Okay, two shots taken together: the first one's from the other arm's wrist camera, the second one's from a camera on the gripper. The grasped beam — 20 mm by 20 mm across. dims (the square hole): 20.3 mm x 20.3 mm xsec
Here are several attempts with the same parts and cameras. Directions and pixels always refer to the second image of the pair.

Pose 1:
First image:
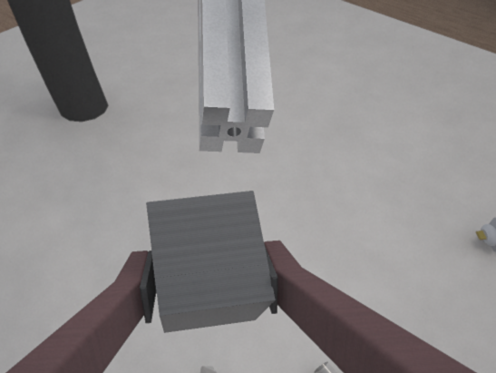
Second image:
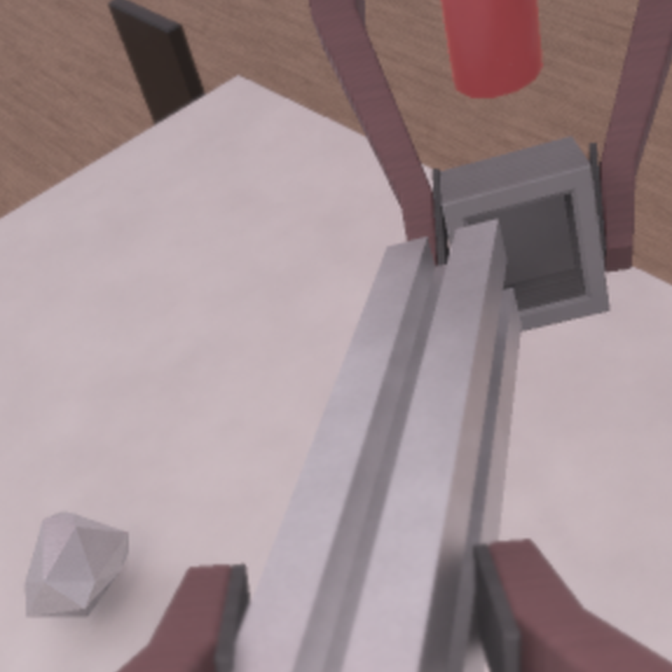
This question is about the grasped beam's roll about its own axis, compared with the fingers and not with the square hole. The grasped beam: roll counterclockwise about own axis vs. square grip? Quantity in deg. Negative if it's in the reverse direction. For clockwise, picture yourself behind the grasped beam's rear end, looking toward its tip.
13
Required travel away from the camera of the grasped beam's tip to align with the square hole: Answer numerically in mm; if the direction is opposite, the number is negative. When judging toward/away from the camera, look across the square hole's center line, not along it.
5.6
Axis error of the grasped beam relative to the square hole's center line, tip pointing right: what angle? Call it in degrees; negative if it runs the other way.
8
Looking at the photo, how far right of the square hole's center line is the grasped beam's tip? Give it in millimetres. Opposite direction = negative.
-14.2
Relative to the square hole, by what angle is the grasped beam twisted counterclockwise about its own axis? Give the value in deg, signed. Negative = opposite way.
2

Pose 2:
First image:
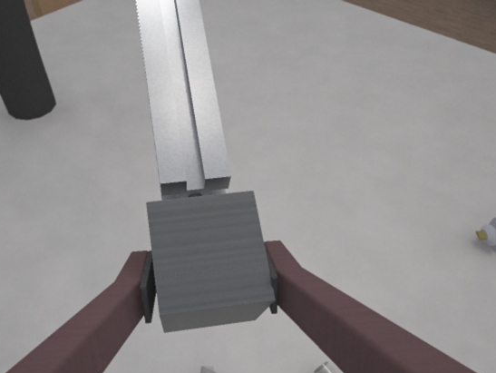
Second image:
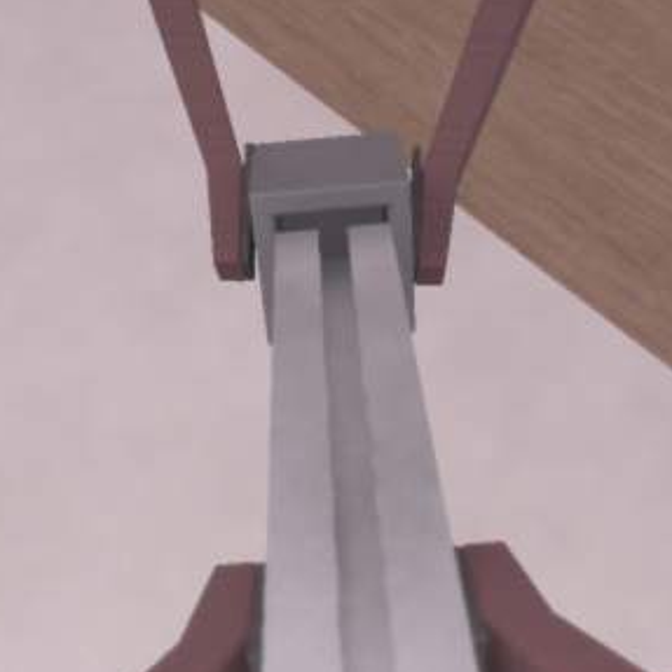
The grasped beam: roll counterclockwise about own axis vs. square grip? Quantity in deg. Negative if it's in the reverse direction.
0
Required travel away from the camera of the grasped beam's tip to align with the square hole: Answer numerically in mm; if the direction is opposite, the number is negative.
0.0
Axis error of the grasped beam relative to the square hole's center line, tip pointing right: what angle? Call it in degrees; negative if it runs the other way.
0
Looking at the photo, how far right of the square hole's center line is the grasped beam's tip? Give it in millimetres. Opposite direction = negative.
0.0
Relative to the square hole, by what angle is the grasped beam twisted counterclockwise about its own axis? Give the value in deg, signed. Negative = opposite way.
0
